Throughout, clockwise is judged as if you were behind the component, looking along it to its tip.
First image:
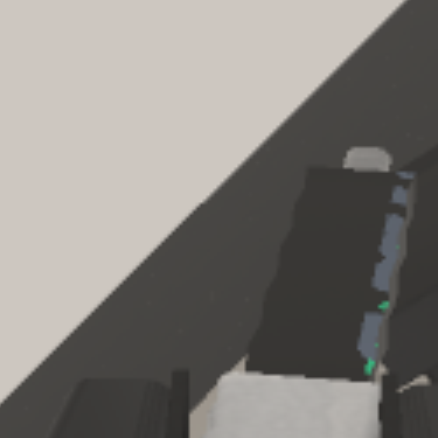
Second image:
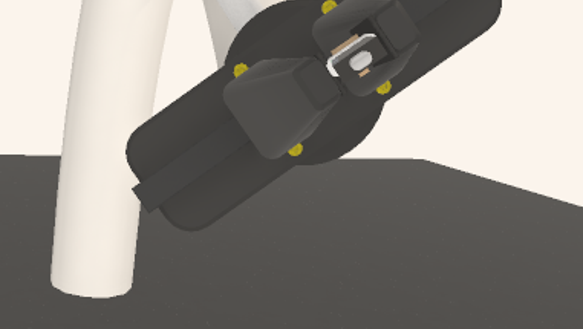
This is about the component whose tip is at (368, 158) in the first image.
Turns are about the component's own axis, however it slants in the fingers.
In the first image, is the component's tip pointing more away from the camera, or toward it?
Away
